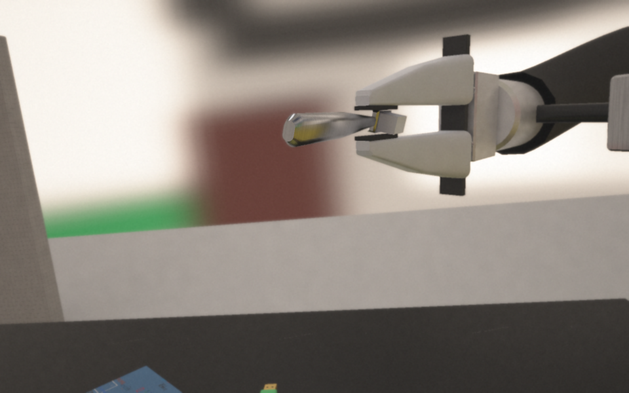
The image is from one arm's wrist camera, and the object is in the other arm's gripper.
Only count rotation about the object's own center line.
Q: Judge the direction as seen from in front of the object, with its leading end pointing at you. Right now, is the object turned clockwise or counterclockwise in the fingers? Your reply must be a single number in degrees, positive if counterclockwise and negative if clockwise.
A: -13

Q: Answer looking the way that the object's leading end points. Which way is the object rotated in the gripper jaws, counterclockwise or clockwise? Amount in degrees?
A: 13° counterclockwise

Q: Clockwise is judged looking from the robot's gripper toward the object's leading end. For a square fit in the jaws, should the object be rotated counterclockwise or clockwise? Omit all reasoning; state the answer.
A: Clockwise

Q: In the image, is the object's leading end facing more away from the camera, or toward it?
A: Toward

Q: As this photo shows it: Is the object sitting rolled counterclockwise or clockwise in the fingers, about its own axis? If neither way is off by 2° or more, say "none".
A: Clockwise
